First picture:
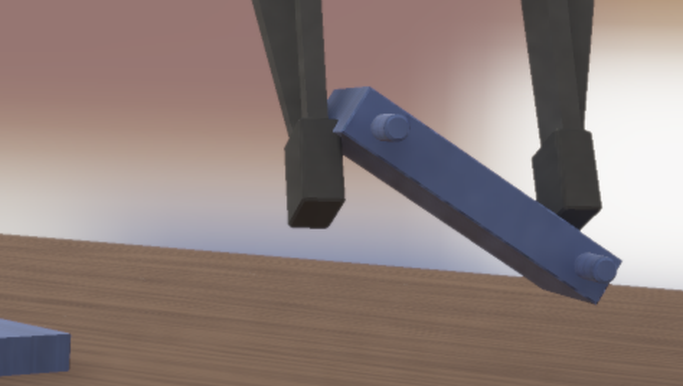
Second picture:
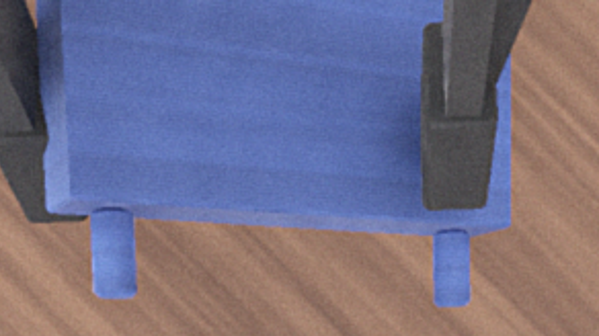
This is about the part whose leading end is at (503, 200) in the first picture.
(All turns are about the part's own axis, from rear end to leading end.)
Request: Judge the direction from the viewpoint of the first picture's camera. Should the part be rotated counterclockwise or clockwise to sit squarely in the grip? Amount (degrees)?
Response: 31.0° counterclockwise
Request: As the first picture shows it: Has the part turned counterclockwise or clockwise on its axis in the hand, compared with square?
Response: clockwise
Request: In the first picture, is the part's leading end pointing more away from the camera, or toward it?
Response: toward
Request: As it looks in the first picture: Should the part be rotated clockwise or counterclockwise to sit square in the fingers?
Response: counterclockwise
